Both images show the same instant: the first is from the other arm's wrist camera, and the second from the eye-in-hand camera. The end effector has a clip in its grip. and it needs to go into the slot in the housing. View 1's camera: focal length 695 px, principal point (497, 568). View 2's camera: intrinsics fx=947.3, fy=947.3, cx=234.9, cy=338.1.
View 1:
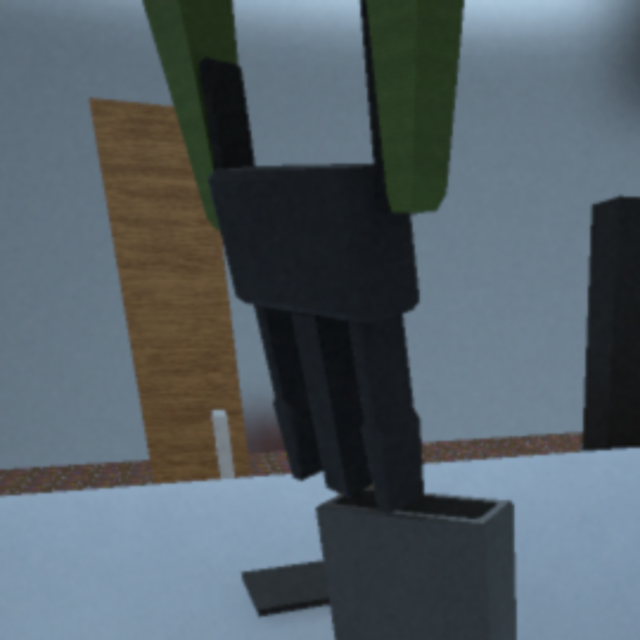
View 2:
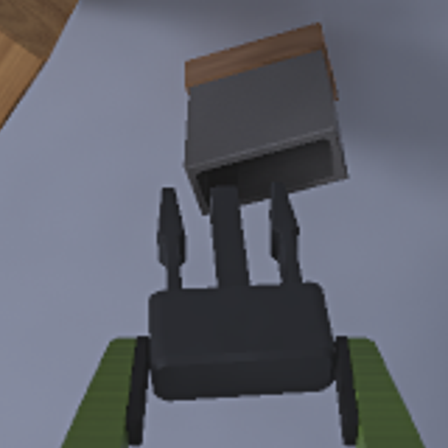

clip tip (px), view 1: (356, 485)
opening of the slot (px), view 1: (414, 502)
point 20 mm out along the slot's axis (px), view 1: (402, 373)
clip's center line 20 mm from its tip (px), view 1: (334, 360)
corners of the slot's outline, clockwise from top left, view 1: (329, 503), (358, 488), (500, 502), (478, 519)
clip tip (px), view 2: (223, 201)
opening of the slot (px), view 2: (266, 174)
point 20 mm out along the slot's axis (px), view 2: (270, 233)
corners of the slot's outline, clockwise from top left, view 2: (194, 173), (328, 137), (338, 174), (207, 208)
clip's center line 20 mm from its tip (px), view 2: (231, 273)
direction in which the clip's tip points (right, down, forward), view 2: [-0.09, -0.74, 0.67]
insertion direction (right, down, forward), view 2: [-0.01, -0.65, 0.76]
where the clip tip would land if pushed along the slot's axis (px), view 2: (223, 193)
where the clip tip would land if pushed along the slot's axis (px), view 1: (358, 501)
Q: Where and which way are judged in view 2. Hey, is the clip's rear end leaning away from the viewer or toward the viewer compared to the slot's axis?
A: away
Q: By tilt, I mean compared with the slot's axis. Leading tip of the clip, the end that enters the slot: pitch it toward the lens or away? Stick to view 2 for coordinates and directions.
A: Away
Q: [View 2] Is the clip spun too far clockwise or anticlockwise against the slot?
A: clockwise
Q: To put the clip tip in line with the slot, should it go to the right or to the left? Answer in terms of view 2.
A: right
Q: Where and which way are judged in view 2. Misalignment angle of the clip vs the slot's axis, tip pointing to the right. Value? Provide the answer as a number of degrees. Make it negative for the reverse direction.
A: -4.5
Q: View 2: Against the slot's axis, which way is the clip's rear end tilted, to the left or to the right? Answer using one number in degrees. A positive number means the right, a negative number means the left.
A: 4.5
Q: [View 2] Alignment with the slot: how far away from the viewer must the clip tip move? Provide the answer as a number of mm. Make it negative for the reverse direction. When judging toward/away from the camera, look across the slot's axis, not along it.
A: -4.1
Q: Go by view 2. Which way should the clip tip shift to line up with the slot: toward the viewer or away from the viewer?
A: toward
